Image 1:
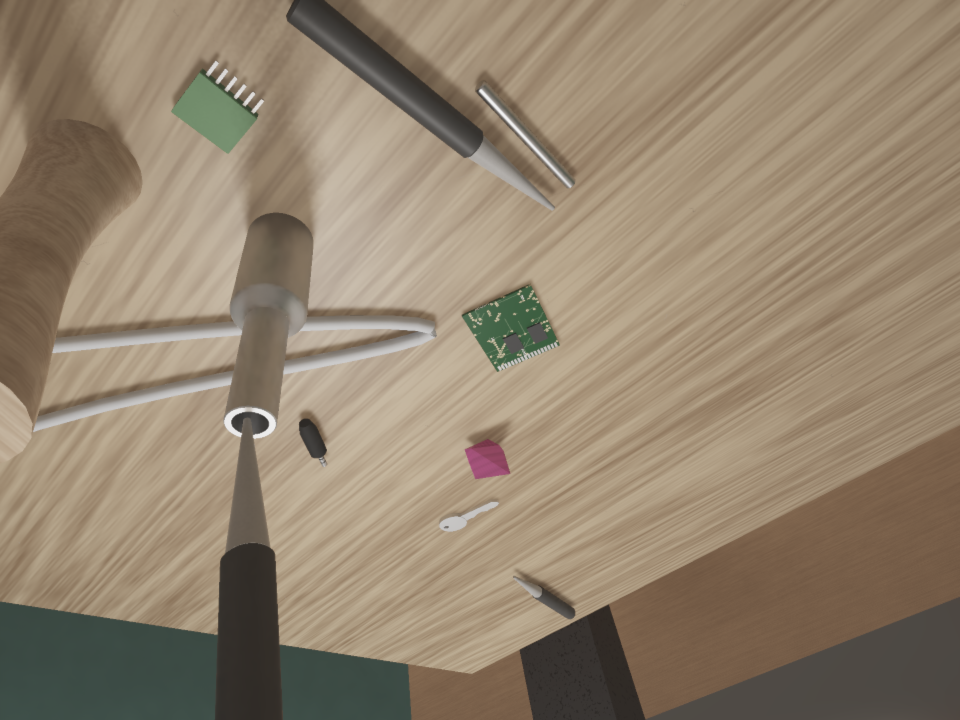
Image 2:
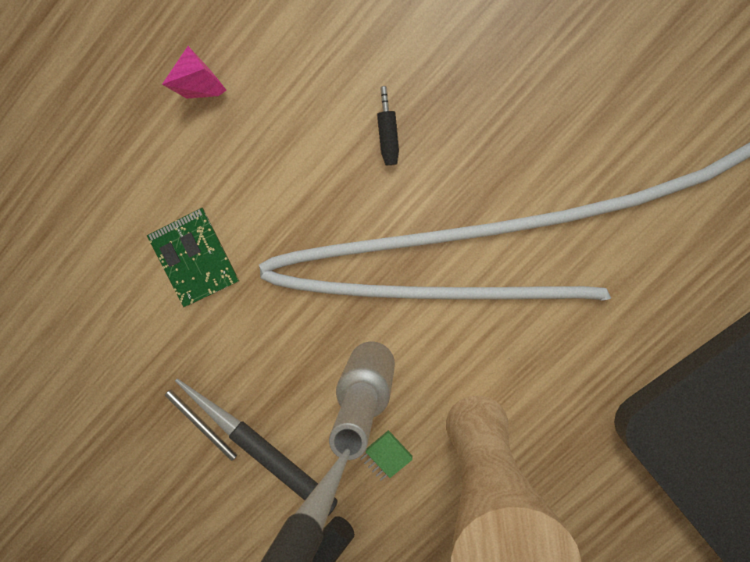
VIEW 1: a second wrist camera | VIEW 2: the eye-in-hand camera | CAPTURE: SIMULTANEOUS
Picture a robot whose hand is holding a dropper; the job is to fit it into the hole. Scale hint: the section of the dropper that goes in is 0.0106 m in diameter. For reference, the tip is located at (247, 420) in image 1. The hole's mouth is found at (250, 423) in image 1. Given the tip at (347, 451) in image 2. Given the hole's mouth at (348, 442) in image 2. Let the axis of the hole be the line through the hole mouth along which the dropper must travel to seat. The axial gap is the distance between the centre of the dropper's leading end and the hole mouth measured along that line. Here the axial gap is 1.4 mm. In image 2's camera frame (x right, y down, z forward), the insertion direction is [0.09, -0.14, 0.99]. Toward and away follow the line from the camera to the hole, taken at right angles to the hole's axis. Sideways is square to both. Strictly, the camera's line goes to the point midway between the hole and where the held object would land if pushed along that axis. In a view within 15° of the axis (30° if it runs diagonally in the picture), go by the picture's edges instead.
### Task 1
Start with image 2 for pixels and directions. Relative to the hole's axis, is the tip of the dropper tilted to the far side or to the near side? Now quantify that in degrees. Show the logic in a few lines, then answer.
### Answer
If it were straight, the dropper would be seen about 28° from end-on
It's seen about 34° from end-on
Its tail end leans 34 - 28 = 6° to the far side, so its tip points to the near side
Answer: Near side, 6 degrees
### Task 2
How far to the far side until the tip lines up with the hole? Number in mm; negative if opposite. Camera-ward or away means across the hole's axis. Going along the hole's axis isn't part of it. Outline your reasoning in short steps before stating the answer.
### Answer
Image 2: tip at (347, 451), hole at (348, 442)
Image 1: tip at (247, 420), hole at (250, 423)
Let g be the gap along the axis, d the offset away from image 2's camera, and s the offset to the right in image 2
s ≈ 0.9 mm
In image 2 it looks 3.4 mm out along the axis: 0.45 g + 0.89 d = 3.4
In image 1 it looks -0.9 mm out along the axis: 0.77 g - 0.64 d + 0.04 s = -0.9
Solving: g = 1.4 mm, d = 3.1 mm
Answer: -3.1
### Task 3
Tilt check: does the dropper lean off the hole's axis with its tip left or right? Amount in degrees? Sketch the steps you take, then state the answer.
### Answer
Tip at (347, 451)
50 mm back along its center line: (300, 537)
If it were straight, that would be at (323, 532)
The difference has a component of 21.1 px left
At about 3.39 px/mm, that's 21.1 / 3.39 = 6.2 mm
Its tail end leans asin(6.2 / 50) = 7° that way, so its tip points right
Answer: Right, 7 degrees
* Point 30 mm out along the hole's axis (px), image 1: (235, 509)
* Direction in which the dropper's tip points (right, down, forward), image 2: [0.23, -0.19, 0.96]
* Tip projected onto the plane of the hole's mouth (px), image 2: (348, 449)
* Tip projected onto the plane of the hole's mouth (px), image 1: (247, 416)
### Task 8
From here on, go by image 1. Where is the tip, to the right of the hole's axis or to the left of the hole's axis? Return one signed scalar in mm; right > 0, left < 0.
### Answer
-1.1
